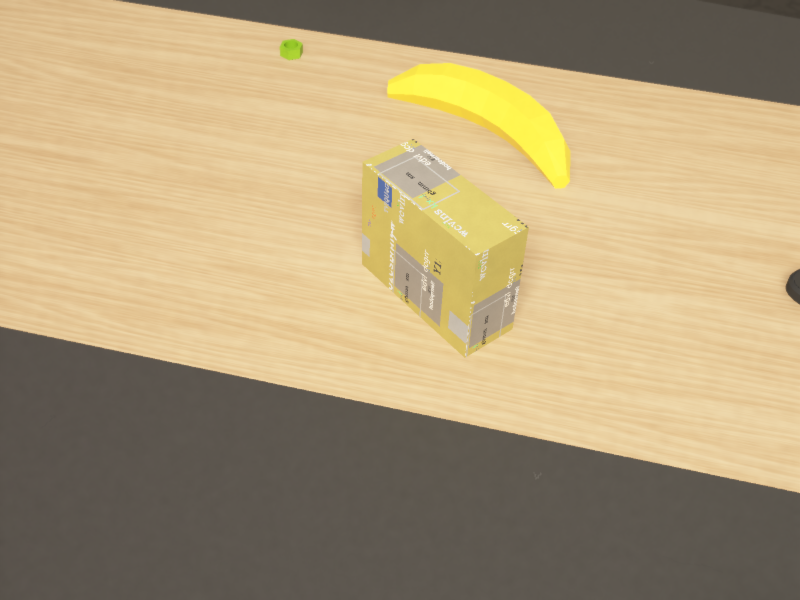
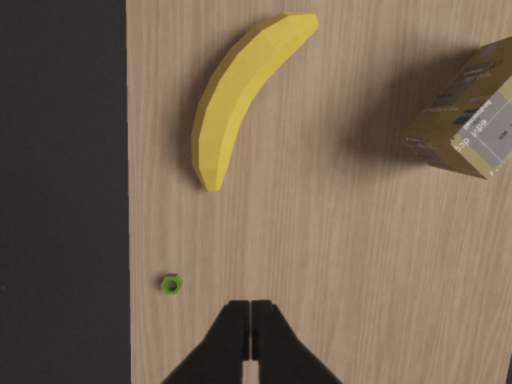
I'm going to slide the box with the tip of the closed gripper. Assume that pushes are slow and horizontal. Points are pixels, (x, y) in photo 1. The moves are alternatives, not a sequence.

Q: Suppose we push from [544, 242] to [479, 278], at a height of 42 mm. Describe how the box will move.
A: It slides, and turns clockwise by about 35° (seen from above).

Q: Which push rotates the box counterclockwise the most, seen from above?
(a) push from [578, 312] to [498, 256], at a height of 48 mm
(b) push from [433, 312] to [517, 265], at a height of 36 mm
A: (b)
